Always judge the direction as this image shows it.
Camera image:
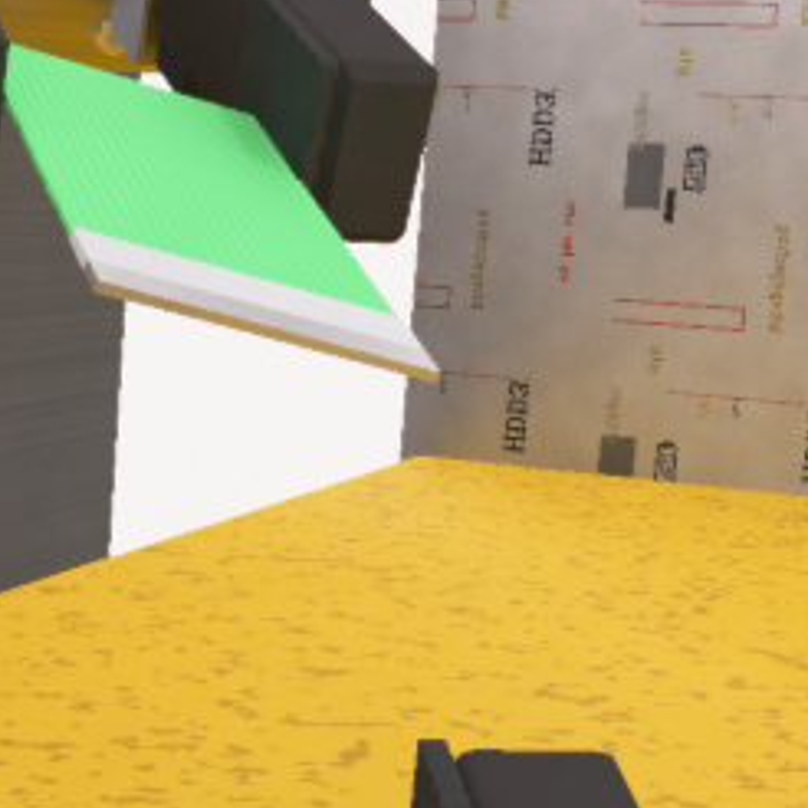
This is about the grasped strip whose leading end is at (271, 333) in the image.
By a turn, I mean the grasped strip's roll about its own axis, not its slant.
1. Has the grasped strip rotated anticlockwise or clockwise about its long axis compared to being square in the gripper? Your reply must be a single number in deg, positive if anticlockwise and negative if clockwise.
-13

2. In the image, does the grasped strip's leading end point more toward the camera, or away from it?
toward

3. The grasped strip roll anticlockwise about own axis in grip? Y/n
no
